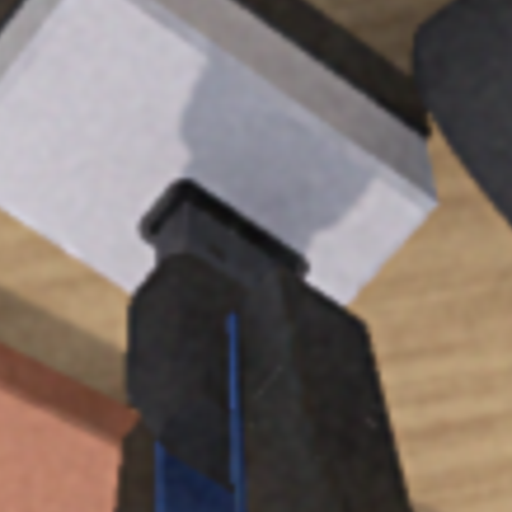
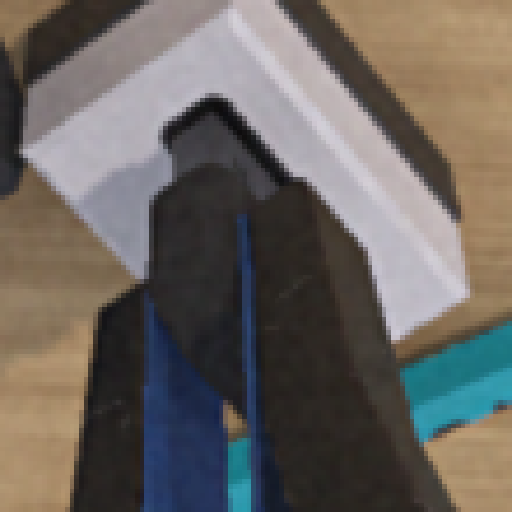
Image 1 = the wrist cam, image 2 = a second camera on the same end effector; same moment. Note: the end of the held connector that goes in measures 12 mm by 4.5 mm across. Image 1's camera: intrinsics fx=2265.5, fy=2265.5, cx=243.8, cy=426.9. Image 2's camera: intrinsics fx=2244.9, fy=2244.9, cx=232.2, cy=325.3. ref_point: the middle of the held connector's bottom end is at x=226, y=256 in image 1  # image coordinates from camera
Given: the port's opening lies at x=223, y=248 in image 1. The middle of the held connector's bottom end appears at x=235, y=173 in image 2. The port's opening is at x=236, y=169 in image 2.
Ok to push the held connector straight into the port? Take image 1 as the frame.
Yes. It's lined up and straight, so push it straight in.

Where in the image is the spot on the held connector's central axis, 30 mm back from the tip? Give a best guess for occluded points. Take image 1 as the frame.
x=232, y=452

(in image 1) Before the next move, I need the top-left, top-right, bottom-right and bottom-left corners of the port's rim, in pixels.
x=182, y=185, x=301, y=266, x=263, y=309, x=145, y=229

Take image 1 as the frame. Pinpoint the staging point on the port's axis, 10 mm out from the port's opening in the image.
x=225, y=306

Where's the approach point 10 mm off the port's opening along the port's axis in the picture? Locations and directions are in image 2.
x=239, y=229

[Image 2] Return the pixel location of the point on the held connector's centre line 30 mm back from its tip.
x=244, y=369

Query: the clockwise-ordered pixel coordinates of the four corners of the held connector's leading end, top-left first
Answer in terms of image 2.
x=171, y=138, x=213, y=109, x=297, y=208, x=255, y=235

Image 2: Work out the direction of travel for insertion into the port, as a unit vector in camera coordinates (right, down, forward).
[-0.02, -0.55, 0.84]

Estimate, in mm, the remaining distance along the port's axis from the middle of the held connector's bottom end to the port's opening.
1.1 mm

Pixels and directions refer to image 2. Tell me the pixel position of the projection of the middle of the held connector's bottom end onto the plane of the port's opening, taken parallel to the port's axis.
x=234, y=167

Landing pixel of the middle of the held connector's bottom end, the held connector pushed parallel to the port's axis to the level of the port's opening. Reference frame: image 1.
x=226, y=250
